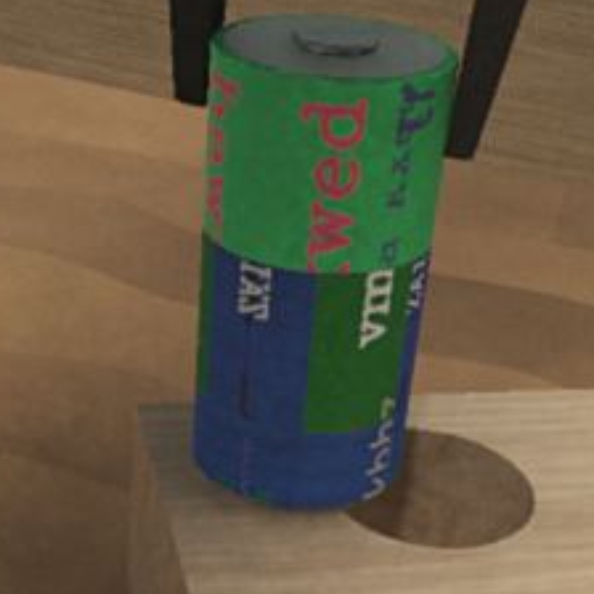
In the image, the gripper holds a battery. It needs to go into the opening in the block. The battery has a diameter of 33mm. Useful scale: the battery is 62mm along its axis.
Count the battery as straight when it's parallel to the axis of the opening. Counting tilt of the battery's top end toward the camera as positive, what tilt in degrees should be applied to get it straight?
4°
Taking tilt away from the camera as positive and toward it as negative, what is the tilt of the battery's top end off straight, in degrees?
+4°
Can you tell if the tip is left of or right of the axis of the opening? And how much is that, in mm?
Left, 22 mm
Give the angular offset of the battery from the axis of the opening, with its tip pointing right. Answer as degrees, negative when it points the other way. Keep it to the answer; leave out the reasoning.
2
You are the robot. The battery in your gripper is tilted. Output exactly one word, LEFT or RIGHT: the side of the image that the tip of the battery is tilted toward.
RIGHT
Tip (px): (295, 456)
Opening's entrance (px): (428, 485)
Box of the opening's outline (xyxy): [323, 428, 534, 548]
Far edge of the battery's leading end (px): (307, 410)
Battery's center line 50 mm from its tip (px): (327, 130)
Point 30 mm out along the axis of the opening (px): (465, 309)
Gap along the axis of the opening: 1 mm
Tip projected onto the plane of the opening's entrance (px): (294, 463)
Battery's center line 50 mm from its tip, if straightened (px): (337, 140)
